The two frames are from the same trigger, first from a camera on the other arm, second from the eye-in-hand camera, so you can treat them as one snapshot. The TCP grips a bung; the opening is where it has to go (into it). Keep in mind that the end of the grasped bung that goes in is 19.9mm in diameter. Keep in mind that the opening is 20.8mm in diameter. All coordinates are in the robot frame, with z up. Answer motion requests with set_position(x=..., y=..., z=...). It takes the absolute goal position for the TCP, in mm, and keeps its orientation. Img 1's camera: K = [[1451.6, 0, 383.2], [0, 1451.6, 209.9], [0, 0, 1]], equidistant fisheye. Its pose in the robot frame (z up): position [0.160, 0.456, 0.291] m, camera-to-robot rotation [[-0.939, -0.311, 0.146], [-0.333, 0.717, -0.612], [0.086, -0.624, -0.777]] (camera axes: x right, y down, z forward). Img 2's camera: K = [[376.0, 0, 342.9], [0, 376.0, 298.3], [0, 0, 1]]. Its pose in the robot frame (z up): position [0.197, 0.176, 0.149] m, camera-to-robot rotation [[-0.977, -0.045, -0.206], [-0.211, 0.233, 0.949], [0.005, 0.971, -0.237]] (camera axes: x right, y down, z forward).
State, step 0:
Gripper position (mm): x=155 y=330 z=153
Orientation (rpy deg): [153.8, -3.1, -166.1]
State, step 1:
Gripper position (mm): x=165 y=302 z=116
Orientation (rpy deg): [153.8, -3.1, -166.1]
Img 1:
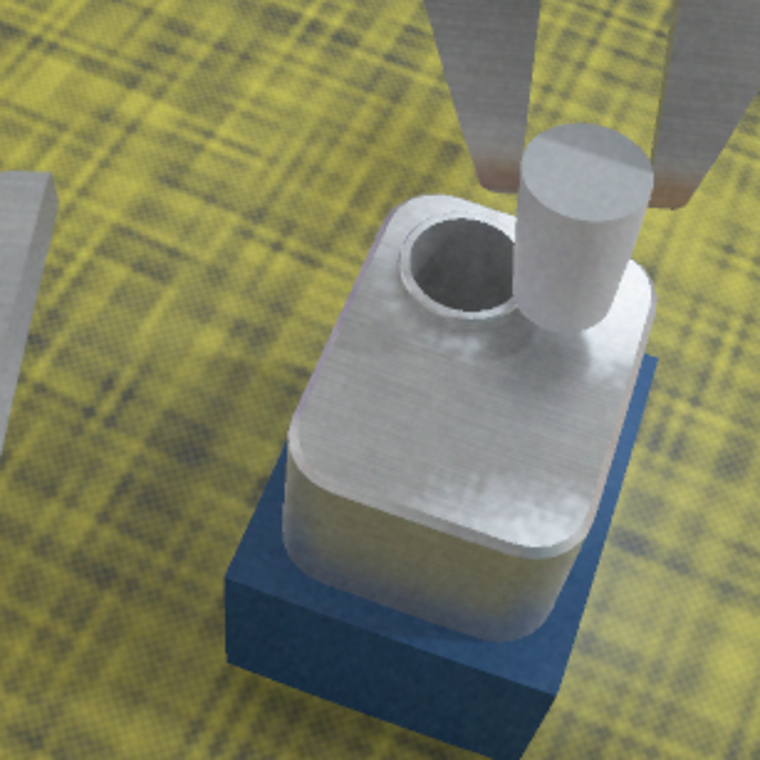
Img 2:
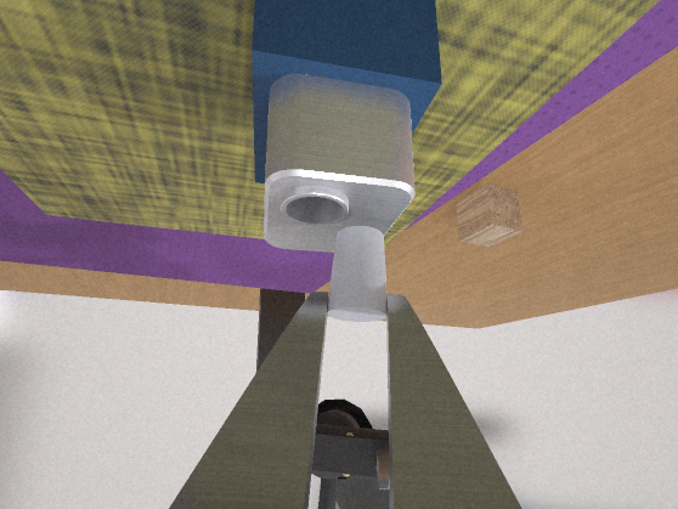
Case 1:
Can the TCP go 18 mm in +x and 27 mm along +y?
set_position(x=183, y=329, z=116)
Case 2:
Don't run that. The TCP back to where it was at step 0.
set_position(x=155, y=330, z=153)
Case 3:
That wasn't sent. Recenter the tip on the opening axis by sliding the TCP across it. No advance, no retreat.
set_position(x=183, y=298, z=116)
